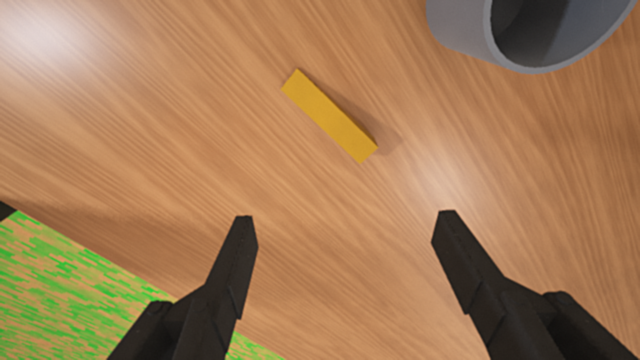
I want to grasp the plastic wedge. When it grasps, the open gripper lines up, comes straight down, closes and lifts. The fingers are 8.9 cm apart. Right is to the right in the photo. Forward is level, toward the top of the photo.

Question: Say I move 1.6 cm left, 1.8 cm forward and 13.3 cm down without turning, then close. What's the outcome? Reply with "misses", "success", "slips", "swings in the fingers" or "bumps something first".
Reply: misses
